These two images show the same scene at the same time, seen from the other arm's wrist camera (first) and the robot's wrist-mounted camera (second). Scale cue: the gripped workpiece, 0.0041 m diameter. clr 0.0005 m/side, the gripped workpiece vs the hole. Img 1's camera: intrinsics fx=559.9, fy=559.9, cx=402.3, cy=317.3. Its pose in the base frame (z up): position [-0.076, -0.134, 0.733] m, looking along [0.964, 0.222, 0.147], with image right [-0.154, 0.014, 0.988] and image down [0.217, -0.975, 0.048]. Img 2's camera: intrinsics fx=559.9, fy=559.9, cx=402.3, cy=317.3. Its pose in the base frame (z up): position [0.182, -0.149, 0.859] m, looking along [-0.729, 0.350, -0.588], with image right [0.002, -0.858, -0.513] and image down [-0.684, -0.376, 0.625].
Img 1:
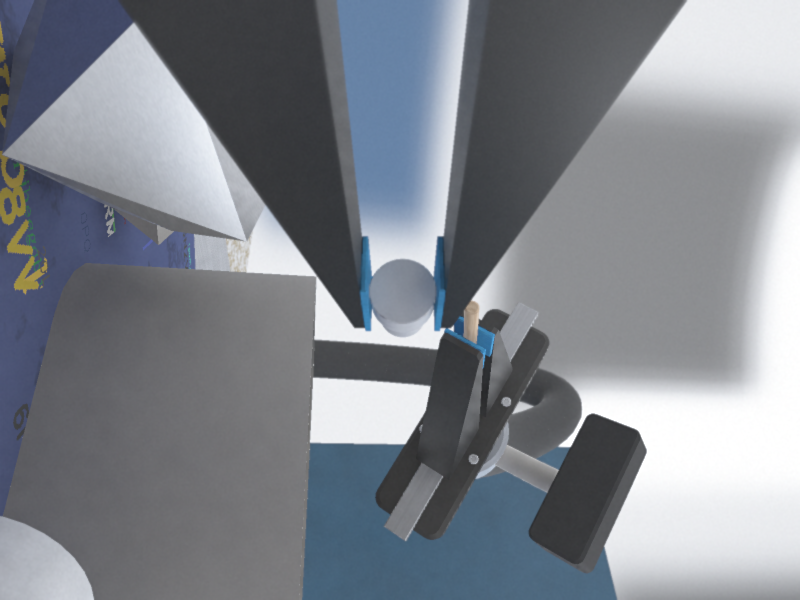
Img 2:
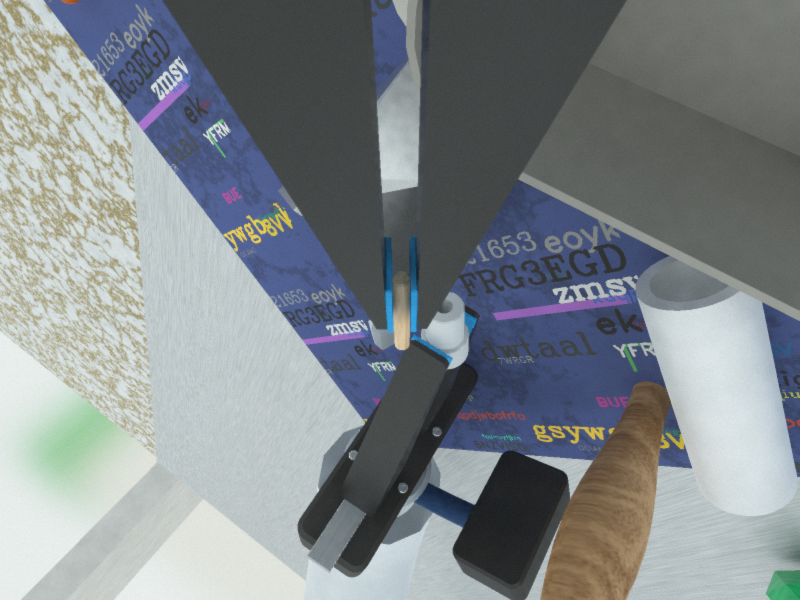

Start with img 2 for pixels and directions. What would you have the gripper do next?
Tilt the gripped workpiece's back end 4° to the left and 9° further from the camera, pivoting on its leading end. Move the gripped workpiece 12.7 mm to the right and 13.7 mm further from the camera. Then guide it straight in.
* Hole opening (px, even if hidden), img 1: (402, 315)
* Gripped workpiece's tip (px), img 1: (471, 307)
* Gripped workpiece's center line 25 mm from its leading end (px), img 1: (470, 337)
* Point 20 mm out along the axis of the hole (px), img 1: (402, 330)
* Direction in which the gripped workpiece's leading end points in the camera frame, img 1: [-0.09, -0.36, -0.93]
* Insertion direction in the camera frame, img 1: [0.00, -0.22, -0.98]
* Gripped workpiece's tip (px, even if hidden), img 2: (402, 344)
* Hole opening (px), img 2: (444, 306)
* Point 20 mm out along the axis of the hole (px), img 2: (442, 261)
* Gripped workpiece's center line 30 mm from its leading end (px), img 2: (401, 290)
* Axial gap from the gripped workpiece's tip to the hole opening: 2.7 mm
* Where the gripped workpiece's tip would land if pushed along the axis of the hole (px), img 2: (402, 349)
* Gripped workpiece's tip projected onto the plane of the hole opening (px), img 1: (473, 304)
